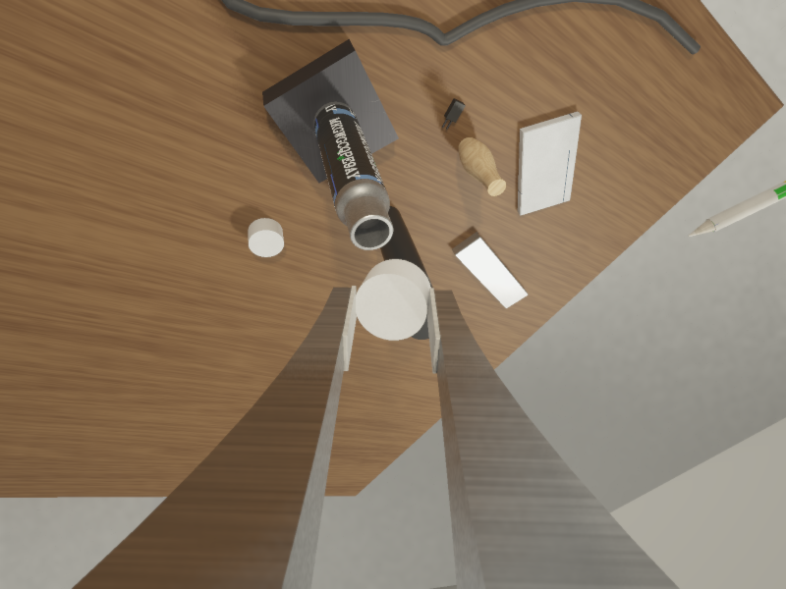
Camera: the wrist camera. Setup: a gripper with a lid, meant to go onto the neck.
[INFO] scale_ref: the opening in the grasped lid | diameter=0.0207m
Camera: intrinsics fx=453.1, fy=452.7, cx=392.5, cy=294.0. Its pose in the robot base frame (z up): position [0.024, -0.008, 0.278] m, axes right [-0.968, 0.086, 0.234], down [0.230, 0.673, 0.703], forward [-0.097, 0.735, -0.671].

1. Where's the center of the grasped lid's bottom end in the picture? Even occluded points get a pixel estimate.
(397, 290)
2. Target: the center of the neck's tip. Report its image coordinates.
(372, 233)
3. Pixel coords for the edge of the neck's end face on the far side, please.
(377, 249)
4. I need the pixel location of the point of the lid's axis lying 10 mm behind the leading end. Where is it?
(392, 302)
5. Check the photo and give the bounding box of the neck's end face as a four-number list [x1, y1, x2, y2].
[350, 215, 393, 250]
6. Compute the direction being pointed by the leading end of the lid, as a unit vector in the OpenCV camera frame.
[0.17, -0.40, 0.90]
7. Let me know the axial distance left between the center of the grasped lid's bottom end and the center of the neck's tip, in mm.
42.1
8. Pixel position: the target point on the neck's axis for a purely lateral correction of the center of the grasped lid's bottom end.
(395, 303)
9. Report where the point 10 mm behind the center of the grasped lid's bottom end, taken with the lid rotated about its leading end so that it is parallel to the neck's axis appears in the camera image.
(404, 311)
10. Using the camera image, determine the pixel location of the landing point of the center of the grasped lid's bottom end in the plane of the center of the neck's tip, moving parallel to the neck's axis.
(373, 221)
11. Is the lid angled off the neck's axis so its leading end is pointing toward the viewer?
no
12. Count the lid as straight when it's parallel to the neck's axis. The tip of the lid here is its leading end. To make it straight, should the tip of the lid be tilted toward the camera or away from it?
The tip should be tilted 28° toward the camera.
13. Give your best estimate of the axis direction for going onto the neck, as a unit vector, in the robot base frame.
[0.00, 0.00, -1.00]
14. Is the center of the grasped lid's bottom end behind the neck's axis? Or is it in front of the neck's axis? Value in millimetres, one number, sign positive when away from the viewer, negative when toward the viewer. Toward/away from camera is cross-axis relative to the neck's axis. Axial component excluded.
-6.0
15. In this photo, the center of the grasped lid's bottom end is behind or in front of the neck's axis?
in front
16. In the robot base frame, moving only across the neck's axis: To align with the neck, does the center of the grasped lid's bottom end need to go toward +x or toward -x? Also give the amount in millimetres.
1.4 mm +x
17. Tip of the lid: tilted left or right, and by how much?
Right by 17°
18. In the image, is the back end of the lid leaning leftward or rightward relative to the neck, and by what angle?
Leftward, 17°
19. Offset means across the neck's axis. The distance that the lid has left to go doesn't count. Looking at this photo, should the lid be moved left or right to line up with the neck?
It should be moved left.
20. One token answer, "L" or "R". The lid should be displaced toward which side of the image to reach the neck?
L
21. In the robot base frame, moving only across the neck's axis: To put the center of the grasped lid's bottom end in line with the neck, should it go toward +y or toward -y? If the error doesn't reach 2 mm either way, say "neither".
+y
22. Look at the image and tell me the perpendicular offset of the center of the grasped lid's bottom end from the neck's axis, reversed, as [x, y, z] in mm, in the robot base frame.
[1.4, 6.2, 0.0]
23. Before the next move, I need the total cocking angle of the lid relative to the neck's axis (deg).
32
